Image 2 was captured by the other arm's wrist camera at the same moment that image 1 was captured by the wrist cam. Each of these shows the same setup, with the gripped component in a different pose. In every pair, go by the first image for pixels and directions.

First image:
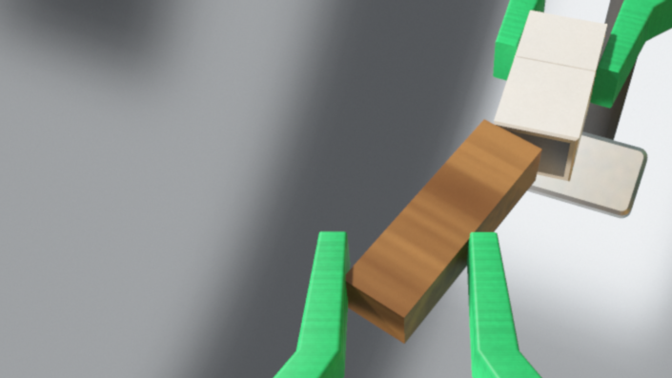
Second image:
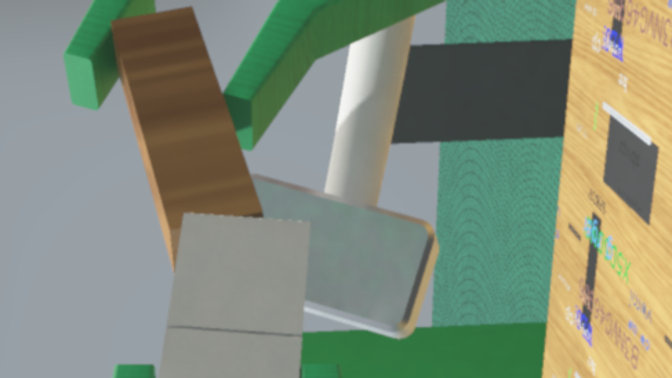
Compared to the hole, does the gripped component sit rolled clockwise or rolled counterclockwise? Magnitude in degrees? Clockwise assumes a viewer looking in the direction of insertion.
clockwise, 2 deg
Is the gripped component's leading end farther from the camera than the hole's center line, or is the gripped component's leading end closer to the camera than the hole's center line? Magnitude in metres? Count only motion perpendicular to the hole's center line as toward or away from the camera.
closer, 0.0016 m
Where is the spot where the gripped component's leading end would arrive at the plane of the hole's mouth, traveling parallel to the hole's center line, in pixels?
(512,141)
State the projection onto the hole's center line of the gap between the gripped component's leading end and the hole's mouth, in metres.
0.0020 m

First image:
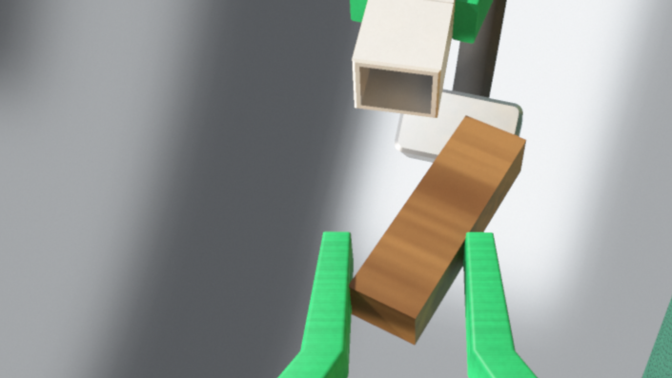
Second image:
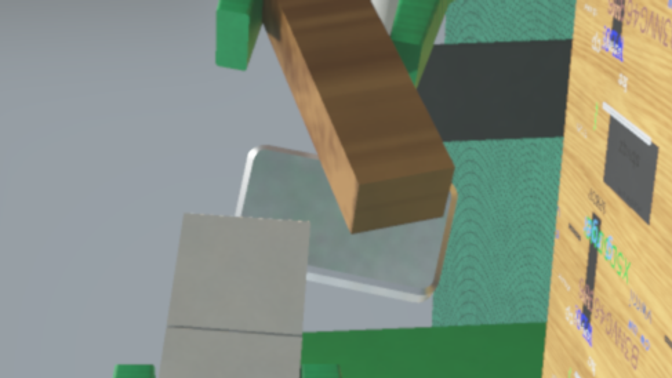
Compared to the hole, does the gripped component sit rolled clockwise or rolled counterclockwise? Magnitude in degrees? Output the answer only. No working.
counterclockwise, 1 deg
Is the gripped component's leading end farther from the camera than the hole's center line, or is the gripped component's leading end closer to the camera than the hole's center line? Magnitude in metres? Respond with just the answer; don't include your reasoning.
farther, 0.0064 m
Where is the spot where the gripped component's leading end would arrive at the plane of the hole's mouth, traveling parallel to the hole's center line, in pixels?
(494,134)
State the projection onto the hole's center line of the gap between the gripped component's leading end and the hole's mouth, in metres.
0.0021 m

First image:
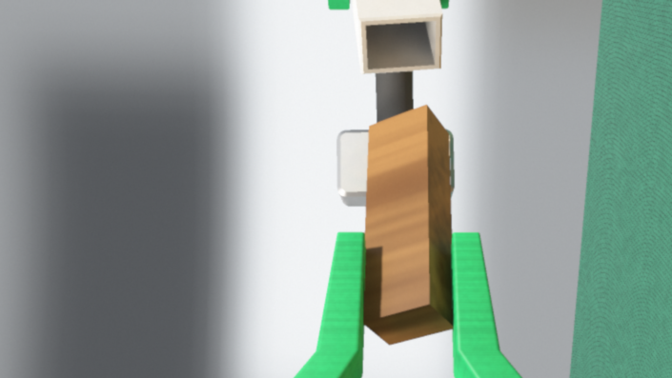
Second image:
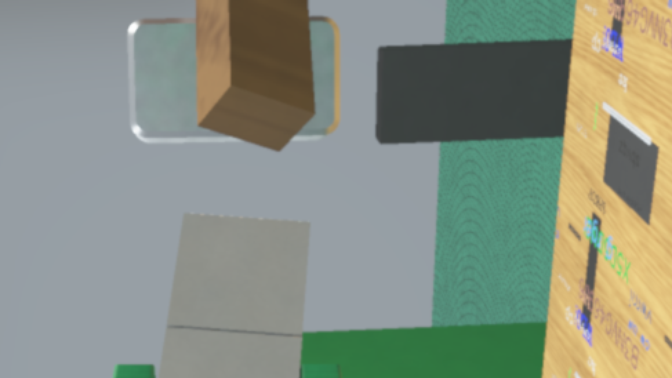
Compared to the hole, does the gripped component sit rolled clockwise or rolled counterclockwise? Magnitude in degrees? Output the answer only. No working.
counterclockwise, 29 deg
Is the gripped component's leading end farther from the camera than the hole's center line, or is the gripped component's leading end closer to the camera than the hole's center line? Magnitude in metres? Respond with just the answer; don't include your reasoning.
farther, 0.0090 m
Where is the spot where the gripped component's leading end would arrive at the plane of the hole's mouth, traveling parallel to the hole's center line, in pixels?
(401,87)
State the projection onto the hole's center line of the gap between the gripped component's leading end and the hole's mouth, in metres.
0.0120 m

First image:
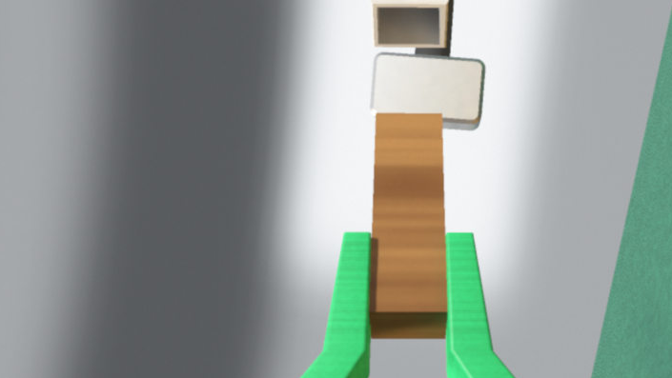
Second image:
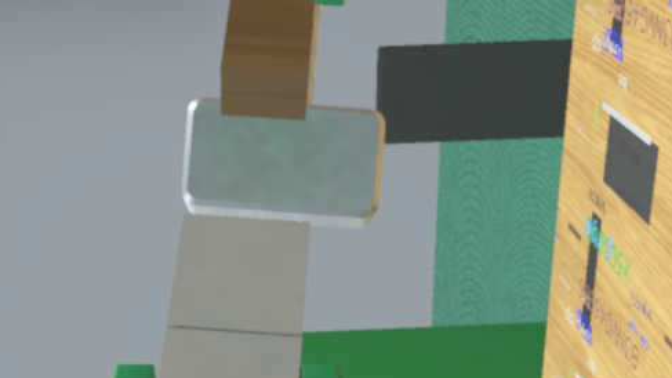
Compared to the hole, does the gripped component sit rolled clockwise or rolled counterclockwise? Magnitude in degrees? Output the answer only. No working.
0 deg
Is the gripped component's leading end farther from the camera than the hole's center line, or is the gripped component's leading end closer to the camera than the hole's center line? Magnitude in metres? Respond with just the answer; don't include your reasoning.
0.0000 m
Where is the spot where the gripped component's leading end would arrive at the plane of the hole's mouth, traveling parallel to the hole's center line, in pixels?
(409,26)
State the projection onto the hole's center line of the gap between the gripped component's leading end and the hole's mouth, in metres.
0.0264 m

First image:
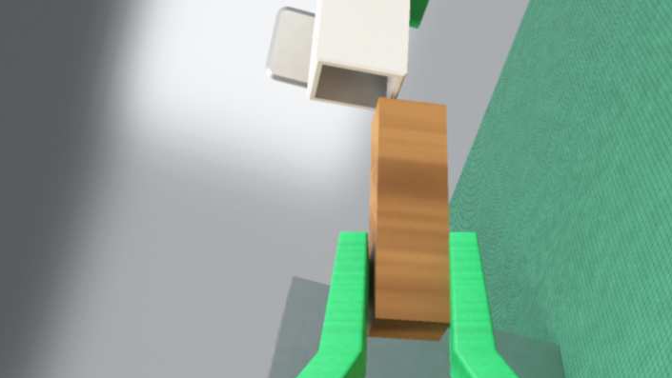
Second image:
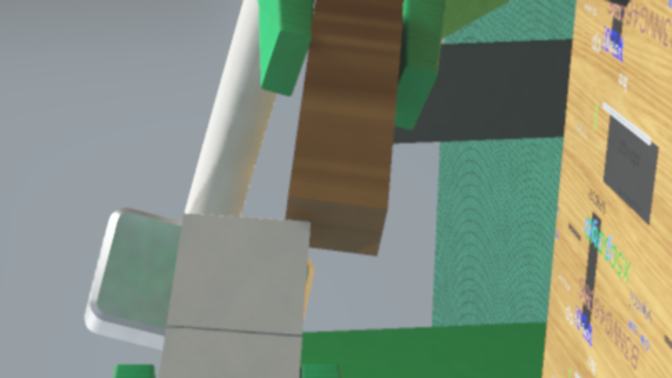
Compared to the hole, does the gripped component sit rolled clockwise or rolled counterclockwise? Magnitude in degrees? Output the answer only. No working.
counterclockwise, 3 deg
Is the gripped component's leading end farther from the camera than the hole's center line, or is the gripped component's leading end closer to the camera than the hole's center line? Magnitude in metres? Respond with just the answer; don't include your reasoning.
farther, 0.0060 m
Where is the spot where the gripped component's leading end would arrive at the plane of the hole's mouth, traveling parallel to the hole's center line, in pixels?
(408,113)
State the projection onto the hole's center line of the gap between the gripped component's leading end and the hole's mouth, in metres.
0.0004 m
